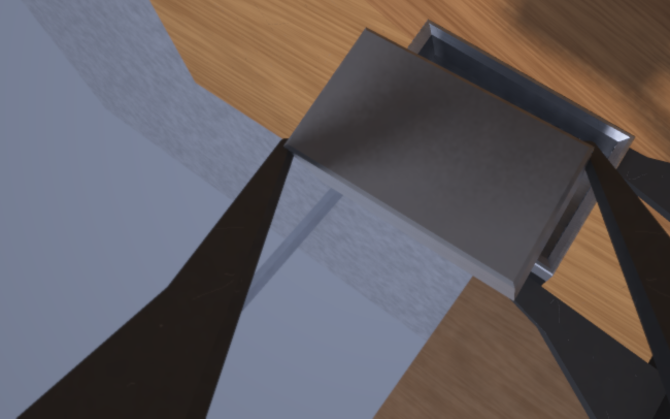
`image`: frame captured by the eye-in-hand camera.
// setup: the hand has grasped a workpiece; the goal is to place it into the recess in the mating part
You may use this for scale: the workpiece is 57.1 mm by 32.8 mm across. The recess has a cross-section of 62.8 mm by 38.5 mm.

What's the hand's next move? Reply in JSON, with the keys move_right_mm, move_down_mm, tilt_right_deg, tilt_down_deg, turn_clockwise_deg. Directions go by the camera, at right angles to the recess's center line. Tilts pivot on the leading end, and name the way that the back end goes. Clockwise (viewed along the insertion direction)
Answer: {"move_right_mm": 10.2, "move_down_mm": -15.9, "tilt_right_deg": 2, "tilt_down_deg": 1, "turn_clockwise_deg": 2}
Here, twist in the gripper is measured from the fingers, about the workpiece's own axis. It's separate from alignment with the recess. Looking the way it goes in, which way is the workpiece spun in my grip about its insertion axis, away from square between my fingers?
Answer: Clockwise
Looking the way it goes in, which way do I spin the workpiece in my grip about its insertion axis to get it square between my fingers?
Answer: Counterclockwise
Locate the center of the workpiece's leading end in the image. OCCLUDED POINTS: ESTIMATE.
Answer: (448, 184)
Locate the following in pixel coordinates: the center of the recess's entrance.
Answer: (485, 137)
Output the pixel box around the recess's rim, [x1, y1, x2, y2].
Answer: [357, 31, 619, 258]
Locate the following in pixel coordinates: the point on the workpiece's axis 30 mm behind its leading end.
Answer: (436, 151)
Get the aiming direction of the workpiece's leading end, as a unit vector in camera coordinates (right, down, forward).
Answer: [0.12, 0.34, 0.93]
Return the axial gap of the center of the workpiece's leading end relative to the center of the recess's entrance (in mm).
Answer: 12.2 mm
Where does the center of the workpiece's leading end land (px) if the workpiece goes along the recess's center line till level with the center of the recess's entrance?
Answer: (450, 194)
